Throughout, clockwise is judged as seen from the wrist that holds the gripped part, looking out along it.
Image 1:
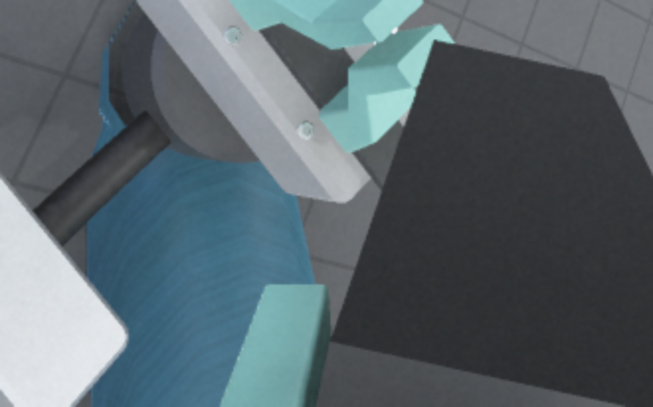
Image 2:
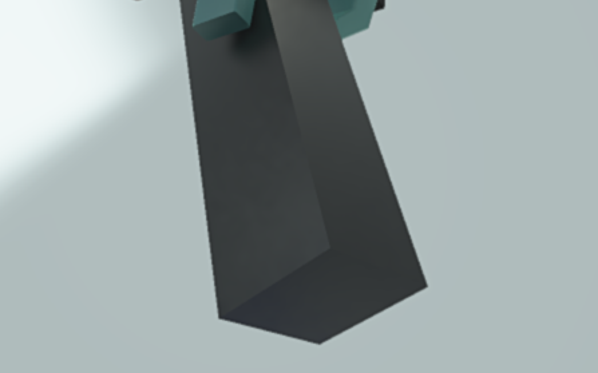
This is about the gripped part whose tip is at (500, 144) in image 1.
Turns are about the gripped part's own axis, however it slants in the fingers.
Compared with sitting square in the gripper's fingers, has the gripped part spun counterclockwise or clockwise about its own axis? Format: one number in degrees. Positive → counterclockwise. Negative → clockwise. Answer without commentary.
-12
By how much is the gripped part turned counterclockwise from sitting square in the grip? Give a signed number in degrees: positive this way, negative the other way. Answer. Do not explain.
-12
